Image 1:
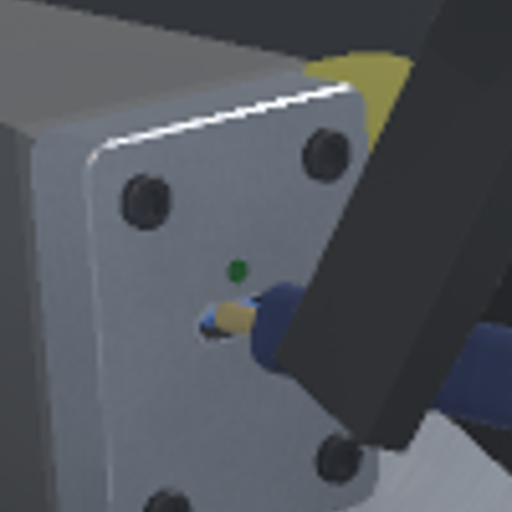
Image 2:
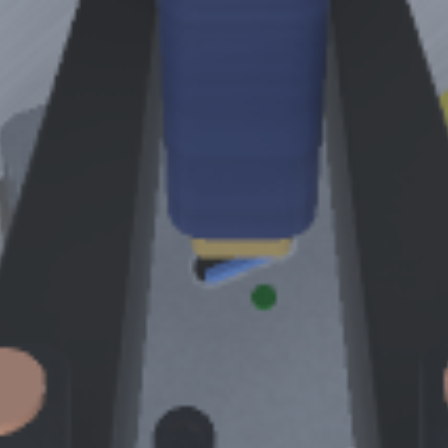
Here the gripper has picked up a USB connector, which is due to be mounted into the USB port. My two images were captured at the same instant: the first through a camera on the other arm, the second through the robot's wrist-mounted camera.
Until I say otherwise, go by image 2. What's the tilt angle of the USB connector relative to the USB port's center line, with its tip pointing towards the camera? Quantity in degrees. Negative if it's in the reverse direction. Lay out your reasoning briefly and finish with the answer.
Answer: If it were straight, the USB connector would be seen about 33° from end-on
It's seen about 30° from end-on
Its rear end leans 33 - 30 = 3° towards the camera, so its tip points away from the camera
Answer: -3
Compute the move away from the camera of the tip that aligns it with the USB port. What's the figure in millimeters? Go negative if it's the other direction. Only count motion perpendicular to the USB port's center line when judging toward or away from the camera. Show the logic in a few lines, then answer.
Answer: Image 2: tip at [241, 244], USB port at [243, 254]
Image 1: tip at [249, 321], USB port at [239, 317]
Let g be the gap along the axis, d the offset away from image 2's camera, and s the offset to the right in image 2
s ≈ -0.1 mm
In image 2 it looks 0.7 mm out along the axis: 0.54 g + 0.84 d = 0.7
In image 1 it looks 0.0 mm across the axis (down is positive): 1.0 d + 0.06 s = 0.0
Solving: g = 1.3 mm, d = 0.0 mm
Answer: 0.0
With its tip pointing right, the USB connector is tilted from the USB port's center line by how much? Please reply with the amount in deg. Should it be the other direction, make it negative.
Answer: 0
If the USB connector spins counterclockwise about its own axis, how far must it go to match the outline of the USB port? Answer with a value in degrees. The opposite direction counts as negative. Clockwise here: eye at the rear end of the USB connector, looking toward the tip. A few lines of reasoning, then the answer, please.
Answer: Across its tip, its midline runs from [192, 244] to [291, 244]
Matched to the USB port, that would run from [195, 263] to [286, 226]
So it's rolled about 23° clockwise
Answer: 23
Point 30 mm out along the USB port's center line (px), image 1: [472, 393]
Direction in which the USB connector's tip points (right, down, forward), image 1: [-0.62, -0.24, 0.74]
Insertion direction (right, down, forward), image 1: [-0.61, -0.30, 0.73]
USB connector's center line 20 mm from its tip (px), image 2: [243, 99]
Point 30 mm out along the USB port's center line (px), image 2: [243, 5]
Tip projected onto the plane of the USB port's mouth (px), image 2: [241, 253]
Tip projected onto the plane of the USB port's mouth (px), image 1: [240, 318]
